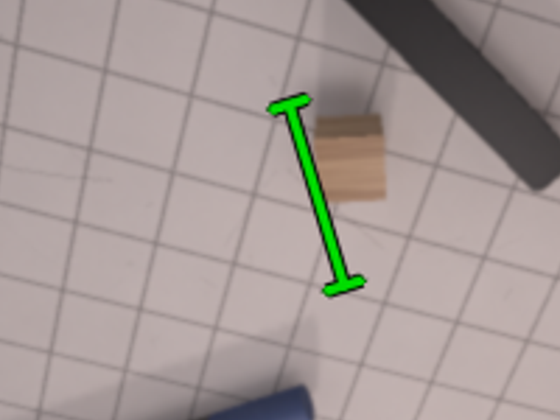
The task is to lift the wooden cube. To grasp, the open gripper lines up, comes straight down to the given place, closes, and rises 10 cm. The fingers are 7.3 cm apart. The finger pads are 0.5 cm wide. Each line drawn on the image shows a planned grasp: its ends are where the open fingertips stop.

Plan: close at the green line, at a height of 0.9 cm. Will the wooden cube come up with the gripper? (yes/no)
no
